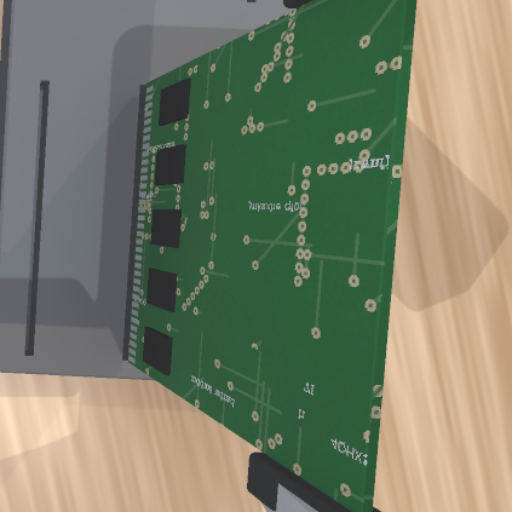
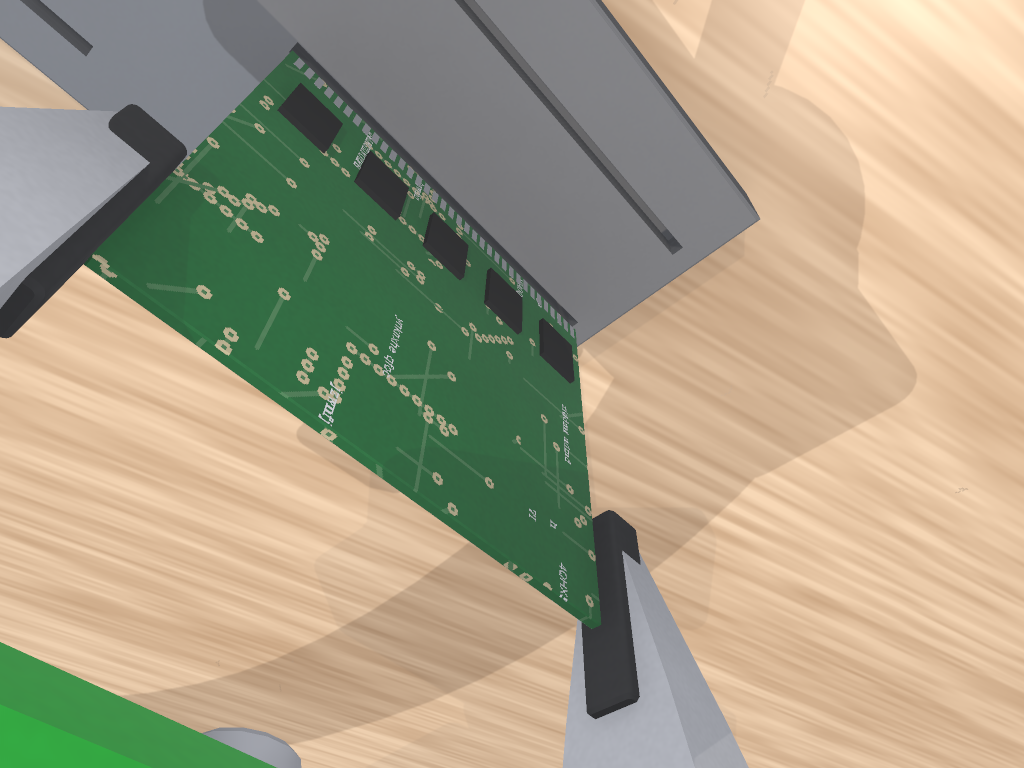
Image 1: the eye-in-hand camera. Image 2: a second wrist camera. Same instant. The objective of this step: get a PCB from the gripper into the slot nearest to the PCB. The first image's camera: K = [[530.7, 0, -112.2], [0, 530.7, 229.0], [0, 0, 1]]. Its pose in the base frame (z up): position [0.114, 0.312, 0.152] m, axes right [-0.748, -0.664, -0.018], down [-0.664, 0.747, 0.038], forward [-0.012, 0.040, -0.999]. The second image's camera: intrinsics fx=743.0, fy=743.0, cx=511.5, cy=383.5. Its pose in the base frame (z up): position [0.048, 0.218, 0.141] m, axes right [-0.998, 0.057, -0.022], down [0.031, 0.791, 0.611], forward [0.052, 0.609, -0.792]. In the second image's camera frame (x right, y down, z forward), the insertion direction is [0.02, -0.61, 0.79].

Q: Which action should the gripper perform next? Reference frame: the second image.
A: It's lined up and straight, so guide it straight in.
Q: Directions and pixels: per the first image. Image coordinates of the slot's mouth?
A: [135, 224]
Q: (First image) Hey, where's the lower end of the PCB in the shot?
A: [139, 224]
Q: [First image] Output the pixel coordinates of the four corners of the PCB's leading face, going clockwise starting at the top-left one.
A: [145, 89], [152, 89], [134, 356], [128, 356]
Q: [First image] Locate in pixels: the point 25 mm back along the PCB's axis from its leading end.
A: [194, 228]
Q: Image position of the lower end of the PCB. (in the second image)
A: [447, 208]
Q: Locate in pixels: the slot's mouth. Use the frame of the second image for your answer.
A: [449, 202]
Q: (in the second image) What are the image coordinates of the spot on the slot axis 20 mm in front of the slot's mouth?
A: [438, 253]
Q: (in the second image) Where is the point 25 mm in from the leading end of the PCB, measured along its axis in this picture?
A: [433, 277]
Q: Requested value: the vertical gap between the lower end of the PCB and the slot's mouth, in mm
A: 2.7
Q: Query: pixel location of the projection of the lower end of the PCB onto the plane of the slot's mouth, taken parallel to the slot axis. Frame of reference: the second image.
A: [449, 202]
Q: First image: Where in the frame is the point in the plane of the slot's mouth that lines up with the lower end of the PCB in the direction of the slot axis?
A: [135, 224]
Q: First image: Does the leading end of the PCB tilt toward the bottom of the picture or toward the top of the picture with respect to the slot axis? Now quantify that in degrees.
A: 0°
